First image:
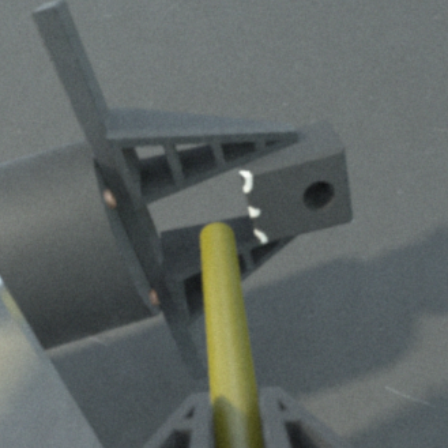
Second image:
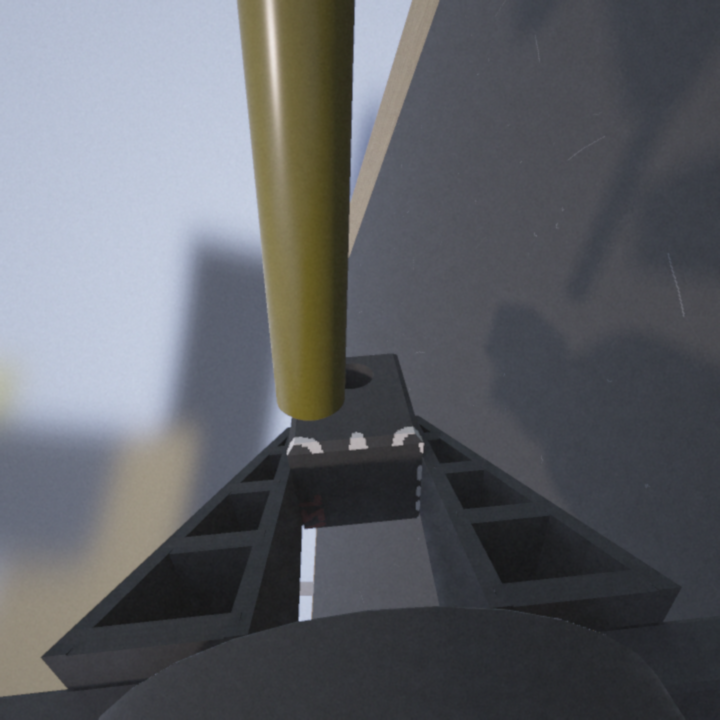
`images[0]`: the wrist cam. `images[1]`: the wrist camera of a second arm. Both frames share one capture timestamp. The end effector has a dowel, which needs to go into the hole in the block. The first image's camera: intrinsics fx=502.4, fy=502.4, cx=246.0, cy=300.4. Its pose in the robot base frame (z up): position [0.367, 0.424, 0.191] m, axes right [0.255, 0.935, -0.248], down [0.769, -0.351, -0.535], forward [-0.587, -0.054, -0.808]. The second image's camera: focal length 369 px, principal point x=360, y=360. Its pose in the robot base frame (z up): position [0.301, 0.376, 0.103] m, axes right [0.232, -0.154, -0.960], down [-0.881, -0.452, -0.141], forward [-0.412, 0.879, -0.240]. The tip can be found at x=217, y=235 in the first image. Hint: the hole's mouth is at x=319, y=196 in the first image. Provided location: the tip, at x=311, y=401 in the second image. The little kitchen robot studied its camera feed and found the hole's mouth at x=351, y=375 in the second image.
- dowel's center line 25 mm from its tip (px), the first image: x=223, y=300
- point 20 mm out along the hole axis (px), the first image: x=334, y=230
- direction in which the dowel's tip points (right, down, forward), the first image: [-0.10, -0.67, 0.73]
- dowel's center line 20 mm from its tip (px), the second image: x=305, y=243
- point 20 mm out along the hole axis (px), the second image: x=344, y=291
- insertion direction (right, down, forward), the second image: [0.05, 0.83, 0.55]
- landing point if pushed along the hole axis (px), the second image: x=325, y=489
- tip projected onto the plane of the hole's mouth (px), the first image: x=215, y=204
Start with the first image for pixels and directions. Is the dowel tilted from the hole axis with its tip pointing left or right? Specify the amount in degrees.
0°
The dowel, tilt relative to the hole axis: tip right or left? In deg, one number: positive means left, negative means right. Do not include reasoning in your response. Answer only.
0
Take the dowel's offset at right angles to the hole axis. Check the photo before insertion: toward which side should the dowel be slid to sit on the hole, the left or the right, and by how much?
The right, 30 mm
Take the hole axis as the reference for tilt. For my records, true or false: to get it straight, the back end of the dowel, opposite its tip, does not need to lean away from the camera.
True
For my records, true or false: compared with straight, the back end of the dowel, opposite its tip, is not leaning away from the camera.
False
